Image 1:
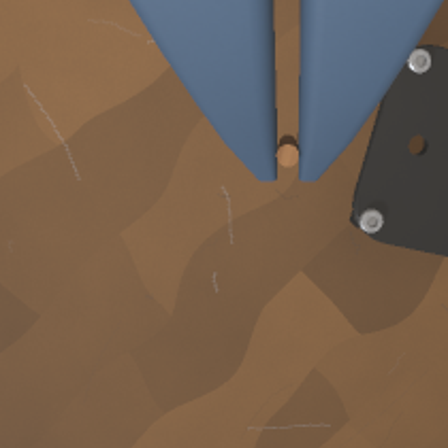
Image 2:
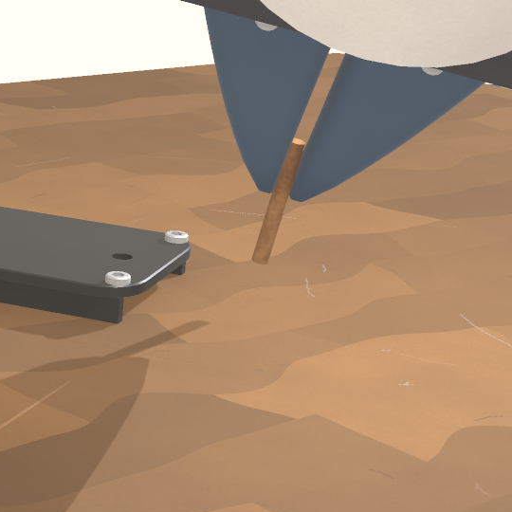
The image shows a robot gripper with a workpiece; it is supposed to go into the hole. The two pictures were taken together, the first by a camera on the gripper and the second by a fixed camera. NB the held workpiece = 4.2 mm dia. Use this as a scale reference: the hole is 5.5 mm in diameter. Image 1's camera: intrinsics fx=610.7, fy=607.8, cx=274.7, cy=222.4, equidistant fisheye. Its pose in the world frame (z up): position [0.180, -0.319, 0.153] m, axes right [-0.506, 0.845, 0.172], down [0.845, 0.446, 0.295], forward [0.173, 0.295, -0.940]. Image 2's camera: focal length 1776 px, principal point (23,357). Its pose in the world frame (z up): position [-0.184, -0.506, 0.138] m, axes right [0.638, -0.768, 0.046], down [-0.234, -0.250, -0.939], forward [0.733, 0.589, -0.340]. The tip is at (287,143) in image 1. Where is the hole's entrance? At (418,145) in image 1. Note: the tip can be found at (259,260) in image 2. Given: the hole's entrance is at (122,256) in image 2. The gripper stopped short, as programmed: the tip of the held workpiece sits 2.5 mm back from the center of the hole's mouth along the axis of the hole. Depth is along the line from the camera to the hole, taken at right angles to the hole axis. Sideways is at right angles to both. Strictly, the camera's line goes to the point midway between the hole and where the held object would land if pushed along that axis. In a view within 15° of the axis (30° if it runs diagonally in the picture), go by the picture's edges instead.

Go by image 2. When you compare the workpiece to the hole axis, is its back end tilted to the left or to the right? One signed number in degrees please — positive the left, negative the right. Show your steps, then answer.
Tip at (259,260)
30 mm back along its center line: (293,151)
If it were straight, that would be at (270,143)
The difference has a component of 23.1 px to the right
At about 4.12 px/mm, that's 23.1 / 4.12 = 5.6 mm
Its back end leans asin(5.6 / 30) = 11° that way, so its tip points to the left
Final answer: -11
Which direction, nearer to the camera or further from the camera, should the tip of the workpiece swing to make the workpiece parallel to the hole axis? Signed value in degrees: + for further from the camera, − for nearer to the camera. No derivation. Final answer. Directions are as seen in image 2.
-6
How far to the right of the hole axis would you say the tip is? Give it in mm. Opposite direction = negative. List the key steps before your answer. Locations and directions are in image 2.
Tip at (259,260), hole at (122,256)
Gap along the axis ≈ 2.5 mm
Pushed straight in, it lands at (258,270)
Its miss has a component of 137.3 px to the right
Scale that way ≈ 3.96 px/mm
Offset = 137.3 / 3.96 = 34.7 mm
Final answer: +34.7
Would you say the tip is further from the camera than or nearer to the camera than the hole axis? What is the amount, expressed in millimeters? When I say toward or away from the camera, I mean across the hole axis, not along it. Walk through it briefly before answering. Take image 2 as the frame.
Image 2: tip at (259,260), hole at (122,256)
Image 1: tip at (287,143), hole at (418,145)
Let g be the gap along the axis, d the offset away from image 2's camera, and s the offset to the right in image 2
s ≈ 34.7 mm
In image 2 it looks 1.1 mm out along the axis: 0.96 g + 0.28 d - 0.01 s = 1.1
In image 1 it looks 12.1 mm across the axis (down is positive): 0.9 d + 0.43 s = 12.1
Solving: g = 2.4 mm, d = -3.1 mm
Final answer: Nearer, 3.1 mm
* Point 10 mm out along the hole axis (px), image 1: (434,153)
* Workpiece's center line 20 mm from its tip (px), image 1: (287,150)
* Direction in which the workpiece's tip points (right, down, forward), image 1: [0.02, -0.20, 0.98]
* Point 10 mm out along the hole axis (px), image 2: (124,218)
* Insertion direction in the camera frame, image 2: [-0.05, 0.94, 0.34]
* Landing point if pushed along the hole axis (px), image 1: (285,141)
